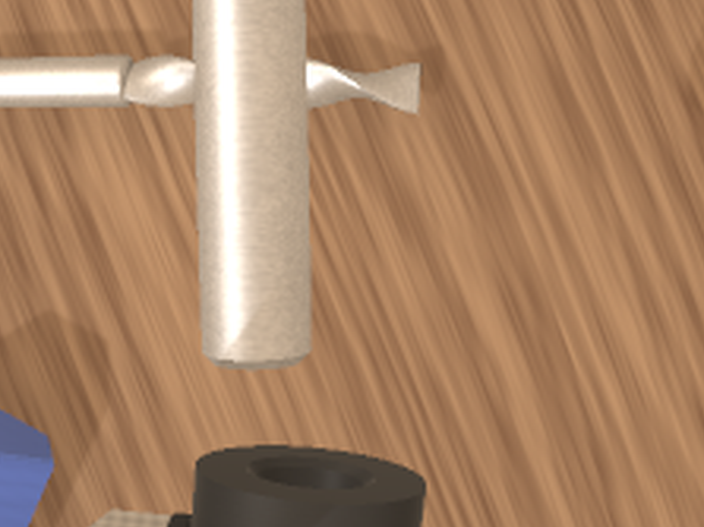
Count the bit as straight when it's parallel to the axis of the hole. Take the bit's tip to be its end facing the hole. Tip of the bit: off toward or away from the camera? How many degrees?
Away, 3°
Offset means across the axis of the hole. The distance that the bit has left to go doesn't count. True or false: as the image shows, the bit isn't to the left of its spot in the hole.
False
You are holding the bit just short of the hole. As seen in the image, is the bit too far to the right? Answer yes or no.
No
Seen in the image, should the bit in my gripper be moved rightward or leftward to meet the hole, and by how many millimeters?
Rightward, 6.7 mm
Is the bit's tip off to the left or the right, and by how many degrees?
The right, 6°
